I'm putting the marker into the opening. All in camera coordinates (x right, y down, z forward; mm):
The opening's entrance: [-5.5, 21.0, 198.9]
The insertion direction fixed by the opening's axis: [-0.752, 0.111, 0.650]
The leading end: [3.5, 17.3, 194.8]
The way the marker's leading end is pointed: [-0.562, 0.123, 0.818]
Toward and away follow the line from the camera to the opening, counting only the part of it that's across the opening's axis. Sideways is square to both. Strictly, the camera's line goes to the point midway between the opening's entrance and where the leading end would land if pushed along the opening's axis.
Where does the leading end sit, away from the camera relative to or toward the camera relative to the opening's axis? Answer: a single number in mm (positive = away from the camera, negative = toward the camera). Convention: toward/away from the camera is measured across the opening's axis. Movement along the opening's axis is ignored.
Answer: 3

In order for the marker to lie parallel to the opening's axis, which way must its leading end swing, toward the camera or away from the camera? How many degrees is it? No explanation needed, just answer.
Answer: 15 degrees toward

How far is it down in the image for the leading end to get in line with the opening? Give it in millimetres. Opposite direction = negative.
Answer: 3
